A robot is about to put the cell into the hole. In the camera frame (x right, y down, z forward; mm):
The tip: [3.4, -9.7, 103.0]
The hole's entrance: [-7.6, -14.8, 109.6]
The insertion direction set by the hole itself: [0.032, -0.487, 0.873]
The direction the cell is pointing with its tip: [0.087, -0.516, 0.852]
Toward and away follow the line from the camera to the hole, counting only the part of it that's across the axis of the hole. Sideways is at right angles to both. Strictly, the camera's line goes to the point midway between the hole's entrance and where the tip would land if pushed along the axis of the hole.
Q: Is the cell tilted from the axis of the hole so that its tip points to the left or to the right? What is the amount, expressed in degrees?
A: Right, 3°

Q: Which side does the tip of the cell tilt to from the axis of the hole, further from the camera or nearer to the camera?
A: Nearer

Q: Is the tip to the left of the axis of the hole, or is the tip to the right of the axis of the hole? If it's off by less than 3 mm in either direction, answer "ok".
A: Right
